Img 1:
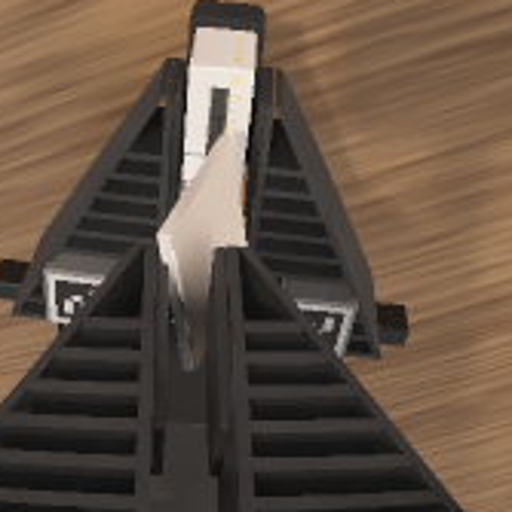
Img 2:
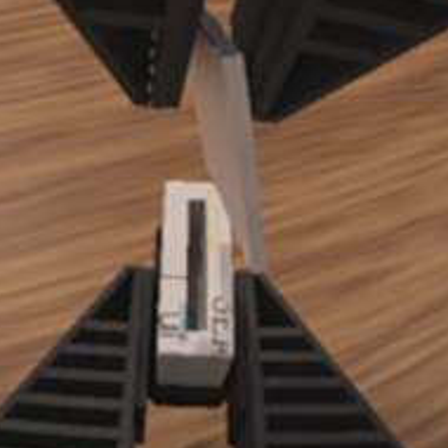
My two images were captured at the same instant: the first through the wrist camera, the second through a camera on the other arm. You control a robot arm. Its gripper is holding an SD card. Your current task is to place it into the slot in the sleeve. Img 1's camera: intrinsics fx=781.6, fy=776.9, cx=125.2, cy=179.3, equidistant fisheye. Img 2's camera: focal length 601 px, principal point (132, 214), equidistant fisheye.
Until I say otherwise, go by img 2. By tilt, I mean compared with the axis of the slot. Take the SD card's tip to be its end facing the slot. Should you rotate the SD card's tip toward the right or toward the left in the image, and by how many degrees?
Toward the left, 14°
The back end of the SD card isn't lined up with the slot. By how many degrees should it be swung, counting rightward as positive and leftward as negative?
+14°
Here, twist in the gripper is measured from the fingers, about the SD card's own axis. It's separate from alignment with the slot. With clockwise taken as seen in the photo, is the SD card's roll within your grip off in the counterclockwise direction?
Yes
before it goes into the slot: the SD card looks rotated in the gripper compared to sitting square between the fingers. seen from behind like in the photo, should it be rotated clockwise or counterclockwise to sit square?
clockwise
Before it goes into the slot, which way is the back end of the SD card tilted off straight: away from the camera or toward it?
The back end is tilted 9° away from the camera.
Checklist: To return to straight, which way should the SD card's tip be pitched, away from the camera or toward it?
The tip should be pitched 9° away from the camera.
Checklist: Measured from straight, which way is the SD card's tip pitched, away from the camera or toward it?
The tip is pitched 9° toward the camera.
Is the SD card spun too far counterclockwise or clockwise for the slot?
Counterclockwise
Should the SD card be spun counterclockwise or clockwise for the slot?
Clockwise
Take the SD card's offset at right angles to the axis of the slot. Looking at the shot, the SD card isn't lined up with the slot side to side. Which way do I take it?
Left
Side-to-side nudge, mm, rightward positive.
-4.6 mm
